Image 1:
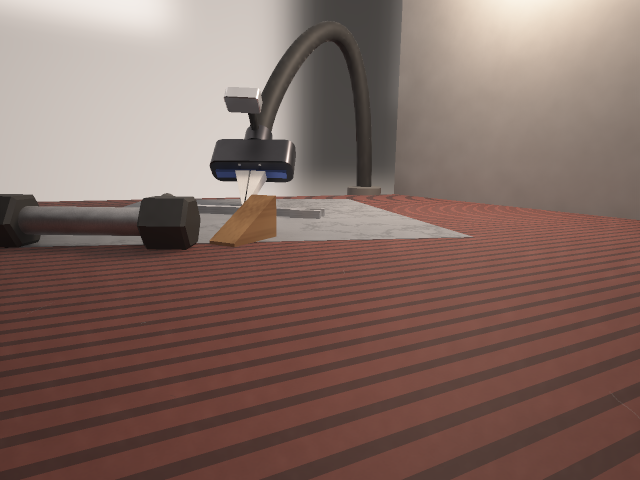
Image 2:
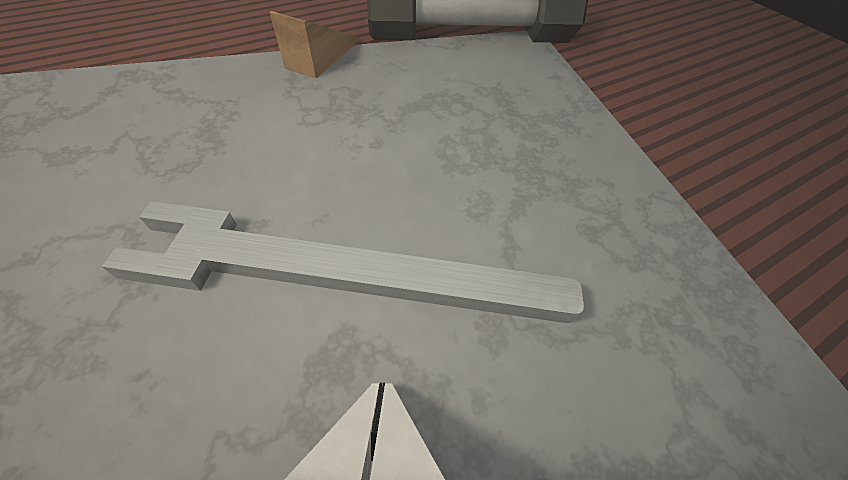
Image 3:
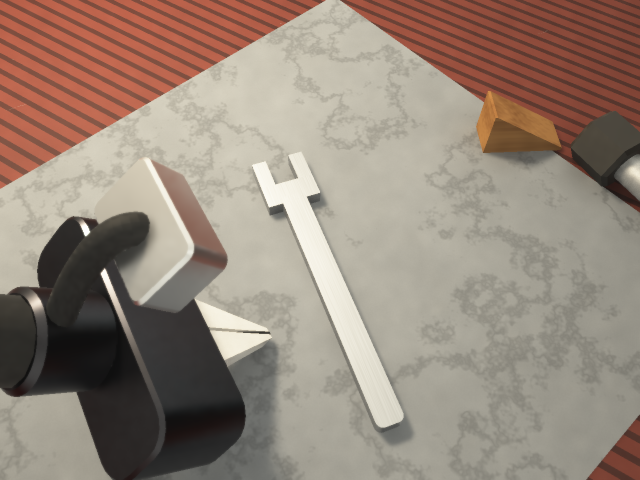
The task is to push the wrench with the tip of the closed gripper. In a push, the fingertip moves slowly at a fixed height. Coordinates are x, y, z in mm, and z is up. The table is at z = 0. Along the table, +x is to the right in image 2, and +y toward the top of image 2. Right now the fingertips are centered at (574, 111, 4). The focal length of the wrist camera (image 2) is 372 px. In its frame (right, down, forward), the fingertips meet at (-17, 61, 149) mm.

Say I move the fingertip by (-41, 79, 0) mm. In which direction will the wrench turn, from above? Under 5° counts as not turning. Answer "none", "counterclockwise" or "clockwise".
none

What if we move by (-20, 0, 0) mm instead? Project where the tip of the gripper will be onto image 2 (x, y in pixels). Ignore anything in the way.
(331, 392)

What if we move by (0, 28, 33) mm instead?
(382, 292)

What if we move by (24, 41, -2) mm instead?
(438, 303)
